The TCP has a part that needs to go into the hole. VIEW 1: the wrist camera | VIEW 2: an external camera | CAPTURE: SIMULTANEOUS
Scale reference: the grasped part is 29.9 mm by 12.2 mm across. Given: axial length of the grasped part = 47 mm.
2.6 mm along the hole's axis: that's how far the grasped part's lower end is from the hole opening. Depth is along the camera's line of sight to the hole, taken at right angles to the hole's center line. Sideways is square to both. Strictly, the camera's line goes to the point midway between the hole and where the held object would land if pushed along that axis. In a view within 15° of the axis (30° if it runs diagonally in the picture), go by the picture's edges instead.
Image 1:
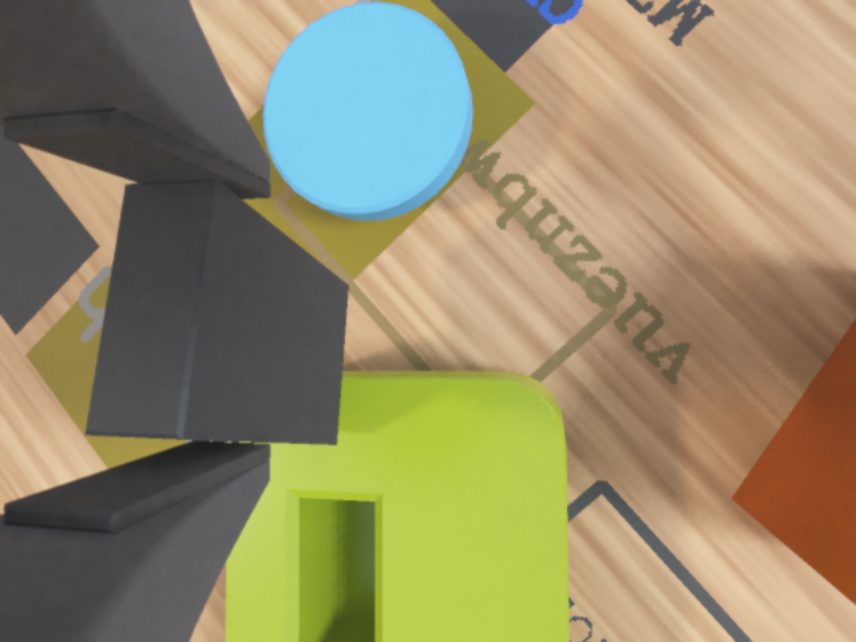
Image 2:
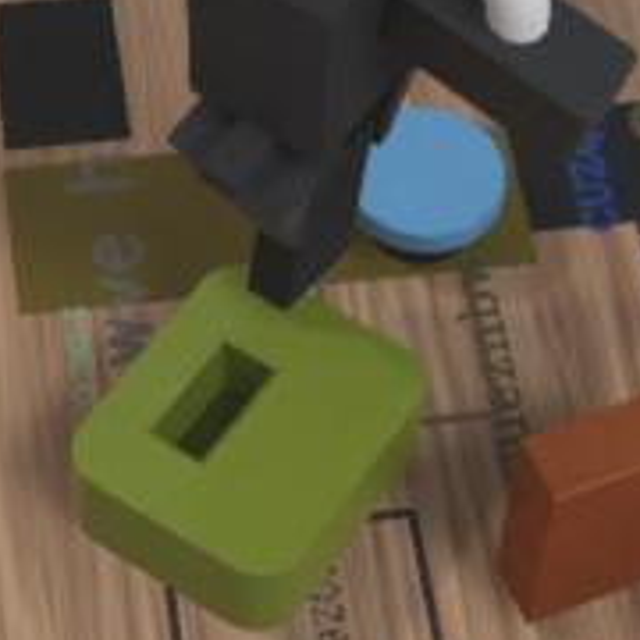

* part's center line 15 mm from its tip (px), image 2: (306, 229)
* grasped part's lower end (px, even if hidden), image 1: (313, 363)
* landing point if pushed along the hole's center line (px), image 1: (319, 362)
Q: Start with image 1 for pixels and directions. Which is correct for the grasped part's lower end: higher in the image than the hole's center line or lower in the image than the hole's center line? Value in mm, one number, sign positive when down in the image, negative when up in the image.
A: -39
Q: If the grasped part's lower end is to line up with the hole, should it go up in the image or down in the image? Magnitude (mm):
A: 39 mm down
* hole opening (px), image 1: (332, 591)
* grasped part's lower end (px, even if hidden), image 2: (298, 269)
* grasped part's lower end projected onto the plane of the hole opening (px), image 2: (298, 275)
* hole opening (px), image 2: (212, 396)
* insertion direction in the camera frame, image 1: [0.21, 0.04, 0.98]
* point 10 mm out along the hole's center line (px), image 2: (213, 373)
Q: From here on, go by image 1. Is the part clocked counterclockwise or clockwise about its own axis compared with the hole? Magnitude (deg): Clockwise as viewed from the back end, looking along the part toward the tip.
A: 1° clockwise
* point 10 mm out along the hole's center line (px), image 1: (311, 614)
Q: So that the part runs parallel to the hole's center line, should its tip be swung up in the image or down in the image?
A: up
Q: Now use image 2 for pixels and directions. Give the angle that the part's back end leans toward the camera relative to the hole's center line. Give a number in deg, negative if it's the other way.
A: -8
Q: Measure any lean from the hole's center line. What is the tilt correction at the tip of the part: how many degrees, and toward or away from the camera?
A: 8° away from the camera
